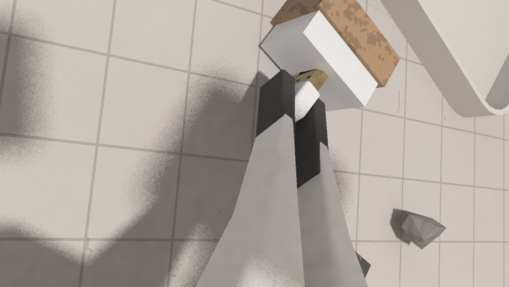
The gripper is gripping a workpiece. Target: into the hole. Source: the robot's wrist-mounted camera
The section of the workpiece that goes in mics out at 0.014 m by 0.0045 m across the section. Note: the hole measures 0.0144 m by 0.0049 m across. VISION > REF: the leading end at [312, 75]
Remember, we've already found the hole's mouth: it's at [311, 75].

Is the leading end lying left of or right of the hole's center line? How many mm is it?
Right, 0.4 mm

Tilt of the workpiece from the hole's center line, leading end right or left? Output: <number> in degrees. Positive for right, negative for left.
4

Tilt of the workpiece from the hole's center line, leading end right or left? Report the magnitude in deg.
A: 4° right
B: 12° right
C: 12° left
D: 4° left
A

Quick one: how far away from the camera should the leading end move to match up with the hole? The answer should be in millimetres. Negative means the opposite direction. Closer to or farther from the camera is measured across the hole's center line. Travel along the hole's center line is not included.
0.9

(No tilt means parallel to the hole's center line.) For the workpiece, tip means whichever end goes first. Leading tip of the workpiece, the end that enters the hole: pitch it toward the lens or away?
Toward the lens

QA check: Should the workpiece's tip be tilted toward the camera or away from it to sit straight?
The tip should be tilted 5° toward the camera.
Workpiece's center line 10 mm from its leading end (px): [298, 93]
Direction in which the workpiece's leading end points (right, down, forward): [0.51, -0.66, 0.55]
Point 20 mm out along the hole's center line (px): [285, 115]

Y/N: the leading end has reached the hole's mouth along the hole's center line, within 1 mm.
Yes
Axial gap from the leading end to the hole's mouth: 0.6 mm
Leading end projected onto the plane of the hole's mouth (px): [313, 74]
